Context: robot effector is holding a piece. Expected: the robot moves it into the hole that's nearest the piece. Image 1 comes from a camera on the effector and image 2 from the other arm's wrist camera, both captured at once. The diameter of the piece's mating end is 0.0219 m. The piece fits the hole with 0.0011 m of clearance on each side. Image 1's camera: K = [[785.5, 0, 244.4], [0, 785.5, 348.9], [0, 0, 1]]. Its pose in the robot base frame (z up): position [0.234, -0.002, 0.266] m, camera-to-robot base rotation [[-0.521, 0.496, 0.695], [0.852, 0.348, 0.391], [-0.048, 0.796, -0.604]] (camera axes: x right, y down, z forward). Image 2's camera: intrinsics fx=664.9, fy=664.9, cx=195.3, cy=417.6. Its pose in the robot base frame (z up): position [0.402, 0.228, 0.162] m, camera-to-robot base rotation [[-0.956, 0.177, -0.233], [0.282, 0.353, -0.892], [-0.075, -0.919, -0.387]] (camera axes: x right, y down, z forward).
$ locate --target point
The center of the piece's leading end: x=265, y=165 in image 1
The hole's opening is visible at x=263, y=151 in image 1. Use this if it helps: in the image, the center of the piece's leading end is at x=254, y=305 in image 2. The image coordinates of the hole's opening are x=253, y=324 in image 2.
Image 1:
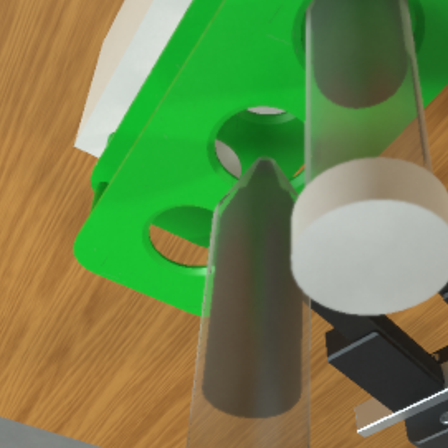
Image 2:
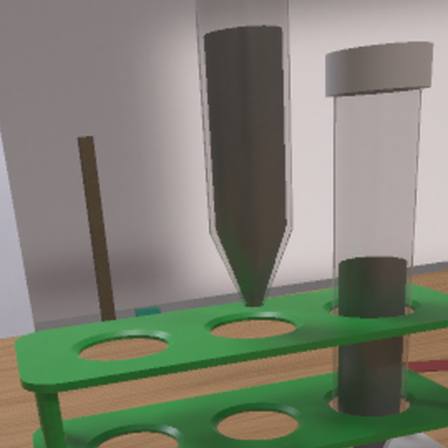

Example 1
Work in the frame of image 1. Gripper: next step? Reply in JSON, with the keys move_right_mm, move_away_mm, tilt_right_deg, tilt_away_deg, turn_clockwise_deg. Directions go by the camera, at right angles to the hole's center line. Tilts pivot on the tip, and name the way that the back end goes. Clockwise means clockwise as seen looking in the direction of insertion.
{"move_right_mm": -0.5, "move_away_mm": 0.2, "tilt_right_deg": 0, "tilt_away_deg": 1, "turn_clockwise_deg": 0}
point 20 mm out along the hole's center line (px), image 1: x=260, y=208
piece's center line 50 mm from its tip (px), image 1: x=255, y=328
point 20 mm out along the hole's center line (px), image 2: x=249, y=250
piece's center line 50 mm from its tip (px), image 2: x=245, y=103
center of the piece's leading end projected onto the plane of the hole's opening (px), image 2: x=255, y=324
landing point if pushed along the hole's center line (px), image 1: x=266, y=151
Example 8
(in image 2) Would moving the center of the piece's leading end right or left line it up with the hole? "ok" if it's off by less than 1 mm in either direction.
ok
